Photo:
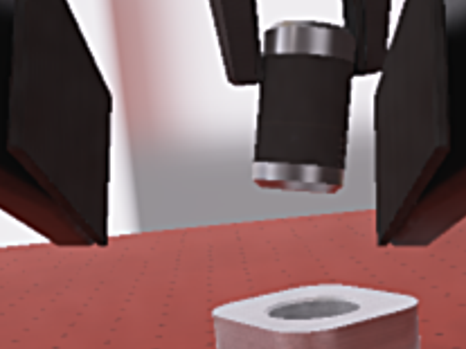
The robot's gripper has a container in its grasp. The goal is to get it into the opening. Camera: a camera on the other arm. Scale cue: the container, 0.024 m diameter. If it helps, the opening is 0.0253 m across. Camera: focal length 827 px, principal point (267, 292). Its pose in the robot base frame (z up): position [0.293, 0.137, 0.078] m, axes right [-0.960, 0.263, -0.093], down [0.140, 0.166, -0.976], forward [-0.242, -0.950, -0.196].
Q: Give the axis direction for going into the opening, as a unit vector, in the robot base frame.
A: [0.00, 0.00, -1.00]

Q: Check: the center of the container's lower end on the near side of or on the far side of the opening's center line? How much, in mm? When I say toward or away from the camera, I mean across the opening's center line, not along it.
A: Hard to tell from this view: probably between 8.0 mm to the near side and 4.0 mm to the far side. I'd look again from closer, or from another side.

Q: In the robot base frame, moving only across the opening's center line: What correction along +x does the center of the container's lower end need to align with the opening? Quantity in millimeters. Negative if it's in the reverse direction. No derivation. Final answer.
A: -1.4

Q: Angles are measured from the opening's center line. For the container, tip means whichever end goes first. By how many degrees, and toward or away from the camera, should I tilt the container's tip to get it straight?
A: 5 degrees, away from the camera.

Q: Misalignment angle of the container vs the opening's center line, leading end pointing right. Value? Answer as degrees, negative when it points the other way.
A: -10

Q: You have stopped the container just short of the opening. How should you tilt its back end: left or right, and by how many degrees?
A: Left, 10°

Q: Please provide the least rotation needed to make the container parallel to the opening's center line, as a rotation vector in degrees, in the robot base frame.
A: [-2, 11, 0]
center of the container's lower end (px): (297, 190)
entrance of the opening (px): (313, 307)
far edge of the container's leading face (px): (296, 190)
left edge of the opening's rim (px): (267, 311)
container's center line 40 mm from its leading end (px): (309, 35)
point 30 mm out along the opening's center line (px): (304, 196)
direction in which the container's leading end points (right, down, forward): [-0.08, 0.99, 0.11]
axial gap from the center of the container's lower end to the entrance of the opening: 31.6 mm
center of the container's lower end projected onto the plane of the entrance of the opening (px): (307, 306)
